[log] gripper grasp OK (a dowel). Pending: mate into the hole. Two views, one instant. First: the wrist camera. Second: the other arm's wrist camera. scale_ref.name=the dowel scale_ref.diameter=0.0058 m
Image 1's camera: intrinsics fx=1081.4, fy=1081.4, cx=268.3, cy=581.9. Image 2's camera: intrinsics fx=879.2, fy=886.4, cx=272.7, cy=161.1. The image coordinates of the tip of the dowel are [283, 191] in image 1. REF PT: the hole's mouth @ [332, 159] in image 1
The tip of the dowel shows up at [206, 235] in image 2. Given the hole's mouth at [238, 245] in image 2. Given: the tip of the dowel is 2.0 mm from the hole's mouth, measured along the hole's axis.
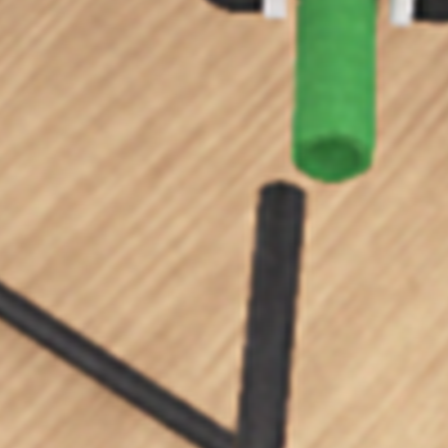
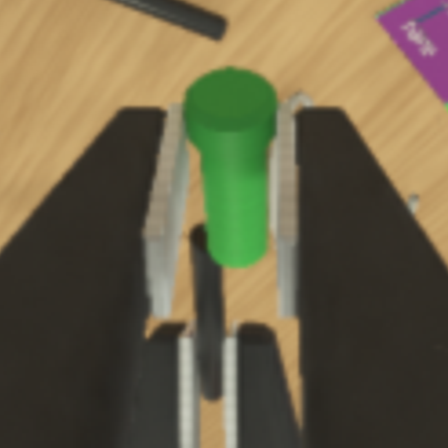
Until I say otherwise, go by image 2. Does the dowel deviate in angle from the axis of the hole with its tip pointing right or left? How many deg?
right, 2°

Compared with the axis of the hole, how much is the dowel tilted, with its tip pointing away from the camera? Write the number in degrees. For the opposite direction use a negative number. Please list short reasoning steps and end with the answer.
Tip at [206, 235]
50 mm back along its center line: [211, 362]
If it were straight, that would be at [221, 392]
The difference has a component of 30.2 px away from the camera
At about 4.39 px/mm, that's 30.2 / 4.39 = 6.9 mm
Its rear end leans asin(6.9 / 50) = 8° that way, so its tip points toward the camera
Final answer: -8

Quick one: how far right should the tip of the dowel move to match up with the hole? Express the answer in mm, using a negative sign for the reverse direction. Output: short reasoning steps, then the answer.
Tip at [206, 235], hole at [238, 245]
Gap along the axis ≈ 2.0 mm
Pushed straight in, it lands at [205, 228]
Its miss has a component of 31.5 px left
Scale that way ≈ 6.36 px/mm
Offset = 31.5 / 6.36 = 5.0 mm
Final answer: 5.0

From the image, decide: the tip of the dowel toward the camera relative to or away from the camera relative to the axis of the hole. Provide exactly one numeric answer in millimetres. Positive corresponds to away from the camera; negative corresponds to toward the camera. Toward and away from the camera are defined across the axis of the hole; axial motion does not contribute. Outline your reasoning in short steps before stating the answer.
Image 2: tip at [206, 235], hole at [238, 245]
Image 1: tip at [283, 191], hole at [332, 159]
Let g be the gap along the axis, d the offset away from image 2's camera, and s the offset to the right in image 2
s ≈ -5.0 mm
In image 2 it looks -1.8 mm out along the axis: 0.62 g - 0.79 d - 0.02 s = -1.8
In image 1 it looks 3.5 mm out along the axis: 0.79 g + 0.6 d + 0.1 s = 3.5
Solving: g = 2.0 mm, d = 4.0 mm
Final answer: 4.0

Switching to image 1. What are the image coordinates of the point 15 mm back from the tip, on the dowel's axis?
[271, 316]

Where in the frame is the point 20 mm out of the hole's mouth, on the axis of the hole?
[327, 319]

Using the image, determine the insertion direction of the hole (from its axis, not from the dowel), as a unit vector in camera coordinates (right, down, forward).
[0.04, -0.96, 0.28]

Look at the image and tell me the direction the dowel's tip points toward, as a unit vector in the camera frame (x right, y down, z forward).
[0.09, -0.99, 0.15]

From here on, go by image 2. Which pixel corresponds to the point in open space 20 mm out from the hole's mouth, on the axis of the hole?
[242, 317]

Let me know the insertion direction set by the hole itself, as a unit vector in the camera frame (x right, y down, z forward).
[-0.01, -0.69, -0.72]

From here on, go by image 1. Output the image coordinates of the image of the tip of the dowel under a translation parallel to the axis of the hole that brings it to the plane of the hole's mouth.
[283, 176]

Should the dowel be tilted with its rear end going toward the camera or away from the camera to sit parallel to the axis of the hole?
toward

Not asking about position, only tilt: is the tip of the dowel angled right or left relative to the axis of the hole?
right

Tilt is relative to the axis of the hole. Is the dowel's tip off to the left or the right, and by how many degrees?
The right, 3°
